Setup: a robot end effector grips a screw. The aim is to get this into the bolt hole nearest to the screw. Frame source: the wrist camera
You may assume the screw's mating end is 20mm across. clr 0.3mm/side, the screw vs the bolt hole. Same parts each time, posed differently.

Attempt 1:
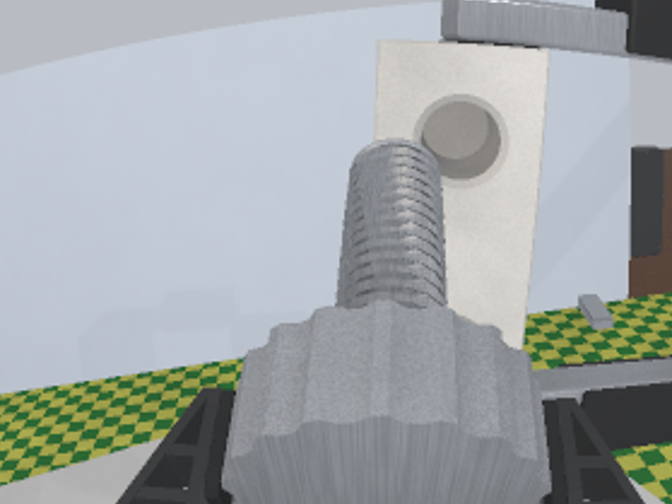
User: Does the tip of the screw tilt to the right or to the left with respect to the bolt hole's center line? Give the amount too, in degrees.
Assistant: Left, 1 degree
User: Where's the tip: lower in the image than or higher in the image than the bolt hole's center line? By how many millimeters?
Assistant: Lower, 3.3 mm
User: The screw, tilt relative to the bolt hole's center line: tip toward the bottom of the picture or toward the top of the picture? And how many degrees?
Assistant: Up, 29 degrees
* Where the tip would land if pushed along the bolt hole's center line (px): (400, 153)
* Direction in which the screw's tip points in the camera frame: [0.02, -0.78, 0.62]
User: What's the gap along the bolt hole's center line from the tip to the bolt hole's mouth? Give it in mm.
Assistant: Can't tell exactly from nearly end-on: probably 16 to 35 mm. A look from the side would settle it.

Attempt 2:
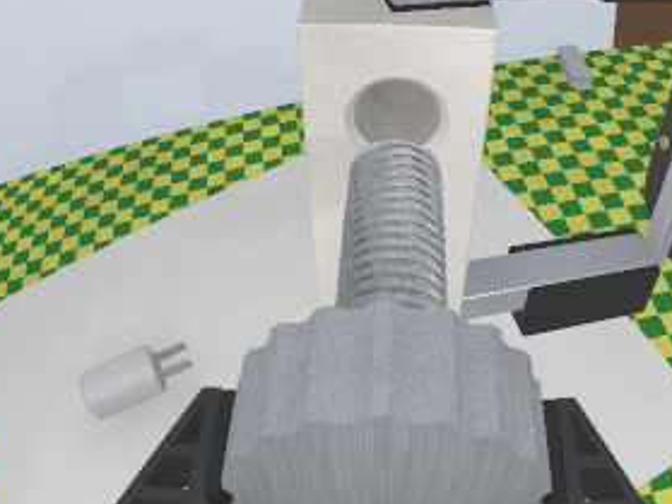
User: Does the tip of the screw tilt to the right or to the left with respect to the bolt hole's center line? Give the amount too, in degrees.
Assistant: 0 degrees
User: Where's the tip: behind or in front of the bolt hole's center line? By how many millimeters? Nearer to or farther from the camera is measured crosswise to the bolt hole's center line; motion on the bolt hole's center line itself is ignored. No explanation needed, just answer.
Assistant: 0.0 mm
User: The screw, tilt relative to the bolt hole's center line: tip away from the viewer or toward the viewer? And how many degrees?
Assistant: 0 degrees
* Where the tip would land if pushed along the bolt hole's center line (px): (396, 121)
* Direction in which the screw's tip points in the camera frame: [0.02, -0.78, 0.62]
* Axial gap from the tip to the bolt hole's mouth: 19.7 mm

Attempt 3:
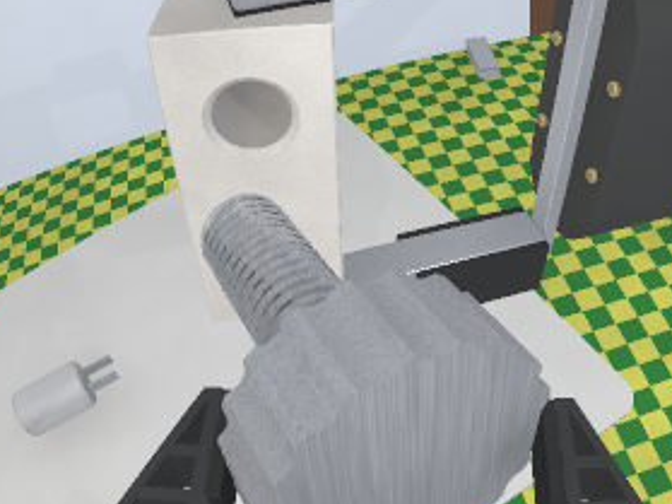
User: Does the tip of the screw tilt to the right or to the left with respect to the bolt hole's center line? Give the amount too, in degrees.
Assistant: Left, 22 degrees
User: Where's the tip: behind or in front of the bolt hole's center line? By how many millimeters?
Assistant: Behind, 6.6 mm
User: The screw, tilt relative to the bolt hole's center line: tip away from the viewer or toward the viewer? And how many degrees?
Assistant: Away, 16 degrees
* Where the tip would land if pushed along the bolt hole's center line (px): (252, 142)
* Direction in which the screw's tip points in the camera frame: [-0.48, -0.57, 0.66]
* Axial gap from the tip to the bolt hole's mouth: 34.0 mm

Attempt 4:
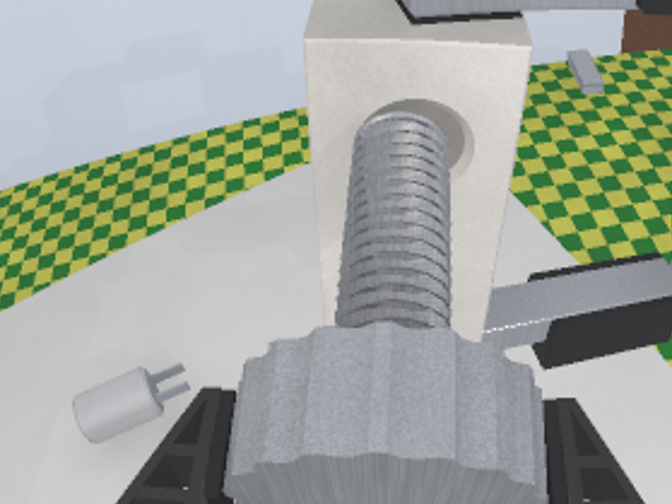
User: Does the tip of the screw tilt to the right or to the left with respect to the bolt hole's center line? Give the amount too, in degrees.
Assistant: Right, 1 degree
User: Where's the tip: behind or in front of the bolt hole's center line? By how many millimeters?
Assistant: In front, 2.1 mm
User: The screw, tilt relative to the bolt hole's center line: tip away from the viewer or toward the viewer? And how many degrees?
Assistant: Toward, 8 degrees
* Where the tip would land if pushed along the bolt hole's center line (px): (401, 139)
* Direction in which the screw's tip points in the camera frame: [0.04, -0.86, 0.50]
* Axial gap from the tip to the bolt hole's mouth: 1.5 mm

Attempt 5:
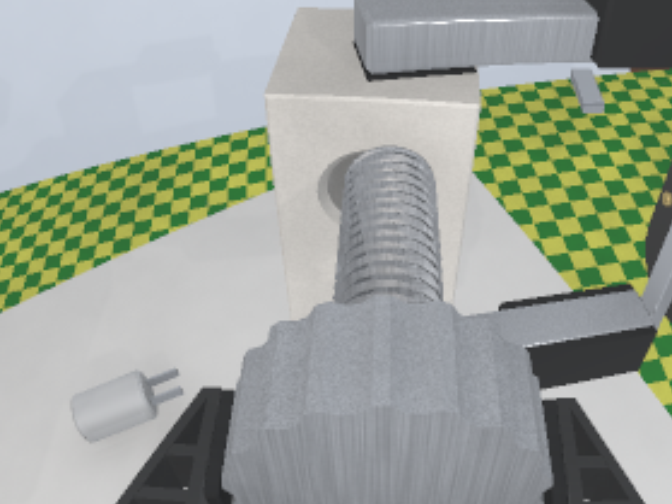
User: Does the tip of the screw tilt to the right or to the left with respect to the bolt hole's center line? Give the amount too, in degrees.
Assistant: Left, 3 degrees
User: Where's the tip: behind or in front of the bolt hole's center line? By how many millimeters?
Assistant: In front, 5.2 mm
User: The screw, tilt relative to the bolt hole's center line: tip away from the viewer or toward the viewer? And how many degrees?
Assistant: Away, 3 degrees
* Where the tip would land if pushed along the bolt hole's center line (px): (390, 178)
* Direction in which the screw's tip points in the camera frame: [0.00, -0.76, 0.65]
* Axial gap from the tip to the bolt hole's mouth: 0.8 mm

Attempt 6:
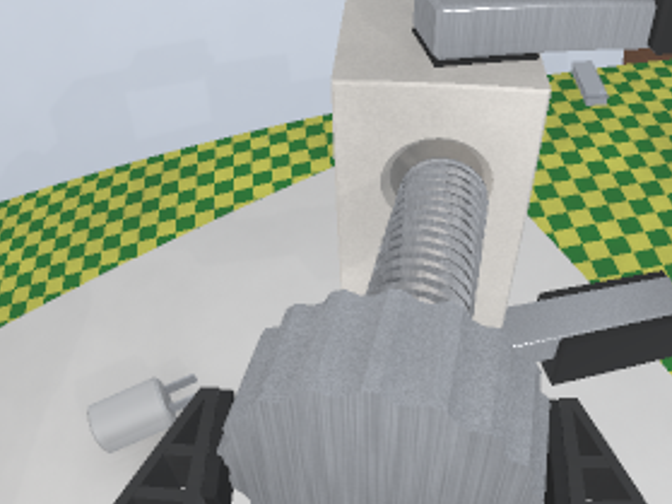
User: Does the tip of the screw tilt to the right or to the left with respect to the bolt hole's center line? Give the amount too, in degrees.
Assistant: Right, 9 degrees
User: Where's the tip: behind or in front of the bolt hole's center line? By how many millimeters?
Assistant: Behind, 1.5 mm
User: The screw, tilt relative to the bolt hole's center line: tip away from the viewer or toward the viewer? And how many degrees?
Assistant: Away, 5 degrees
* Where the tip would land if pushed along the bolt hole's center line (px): (443, 188)
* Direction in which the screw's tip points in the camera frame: [0.18, -0.72, 0.67]
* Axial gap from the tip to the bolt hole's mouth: 1.8 mm

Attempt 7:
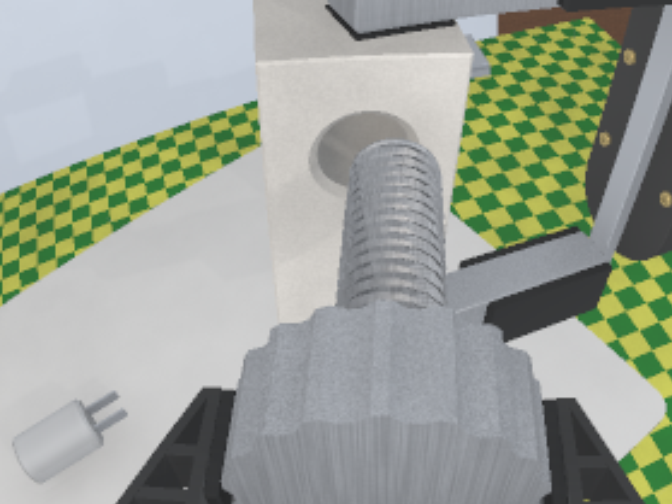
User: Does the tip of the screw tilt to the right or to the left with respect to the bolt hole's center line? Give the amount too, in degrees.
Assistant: Right, 11 degrees
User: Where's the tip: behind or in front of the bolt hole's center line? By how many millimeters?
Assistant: Behind, 1.8 mm
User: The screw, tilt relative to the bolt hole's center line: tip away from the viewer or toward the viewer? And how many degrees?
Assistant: Away, 3 degrees
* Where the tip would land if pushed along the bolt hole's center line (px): (391, 157)
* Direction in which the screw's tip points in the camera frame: [0.02, -0.78, 0.62]
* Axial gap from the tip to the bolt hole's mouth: 5.5 mm

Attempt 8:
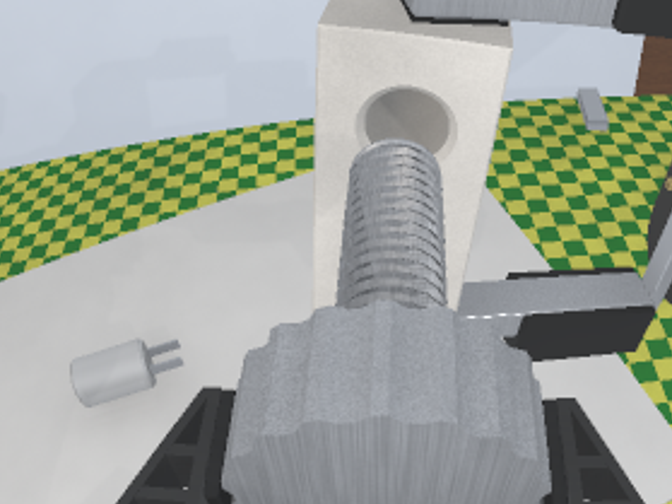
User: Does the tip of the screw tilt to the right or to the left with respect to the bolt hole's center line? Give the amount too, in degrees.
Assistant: Left, 5 degrees
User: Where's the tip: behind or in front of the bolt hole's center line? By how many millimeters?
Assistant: In front, 2.2 mm
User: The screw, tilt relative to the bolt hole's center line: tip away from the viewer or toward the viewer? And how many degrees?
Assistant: Toward, 2 degrees
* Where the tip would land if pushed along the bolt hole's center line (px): (403, 122)
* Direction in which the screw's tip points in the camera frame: [0.02, -0.78, 0.62]
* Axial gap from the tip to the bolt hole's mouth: 20.9 mm
